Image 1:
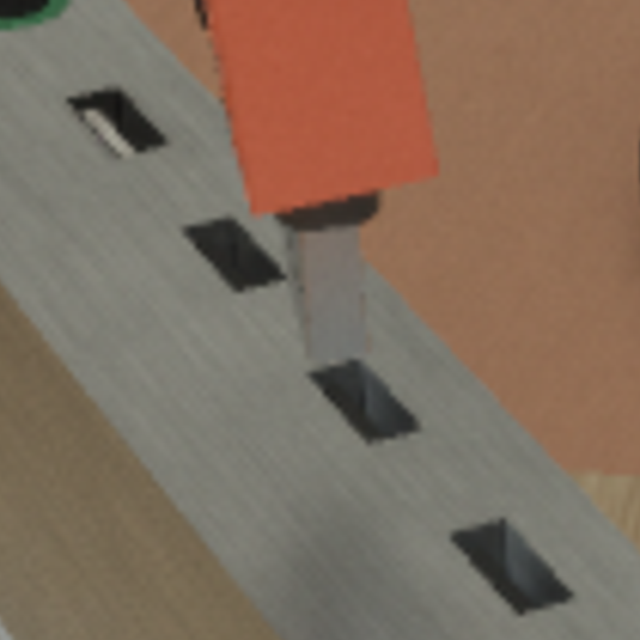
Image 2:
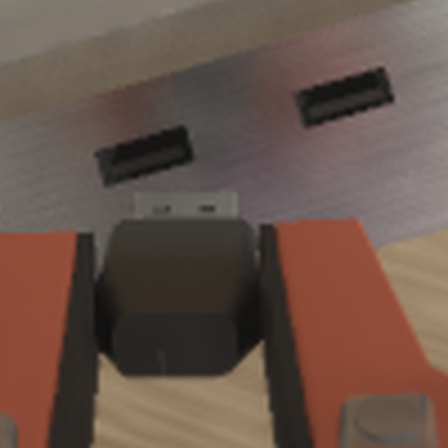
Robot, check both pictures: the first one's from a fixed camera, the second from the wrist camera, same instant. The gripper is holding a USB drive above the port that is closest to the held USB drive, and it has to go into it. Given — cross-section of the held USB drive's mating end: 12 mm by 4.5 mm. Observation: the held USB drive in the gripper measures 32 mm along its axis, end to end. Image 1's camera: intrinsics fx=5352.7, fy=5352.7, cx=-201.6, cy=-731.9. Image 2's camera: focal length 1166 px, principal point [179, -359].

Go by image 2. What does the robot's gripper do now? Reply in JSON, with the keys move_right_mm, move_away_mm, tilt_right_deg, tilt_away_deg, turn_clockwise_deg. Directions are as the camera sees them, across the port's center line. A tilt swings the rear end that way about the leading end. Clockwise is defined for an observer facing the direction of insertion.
{"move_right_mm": -6.3, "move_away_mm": -1.5, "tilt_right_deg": -1, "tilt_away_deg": 1, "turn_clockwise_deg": -15}
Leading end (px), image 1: [327, 320]
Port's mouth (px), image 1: [364, 400]
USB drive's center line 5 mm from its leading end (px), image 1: [323, 262]
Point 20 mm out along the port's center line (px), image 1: [345, 168]
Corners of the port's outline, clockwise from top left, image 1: [304, 372], [361, 357], [425, 429], [368, 444]
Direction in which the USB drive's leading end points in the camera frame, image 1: [0.10, 0.94, 0.32]
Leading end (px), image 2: [186, 211]
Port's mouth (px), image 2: [144, 156]
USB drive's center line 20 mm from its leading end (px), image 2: [180, 286]
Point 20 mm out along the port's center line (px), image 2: [128, 217]
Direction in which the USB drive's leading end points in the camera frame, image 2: [0.04, 0.10, 0.99]
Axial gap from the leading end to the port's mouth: 10.5 mm
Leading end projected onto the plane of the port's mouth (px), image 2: [190, 179]
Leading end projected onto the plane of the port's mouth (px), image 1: [338, 443]
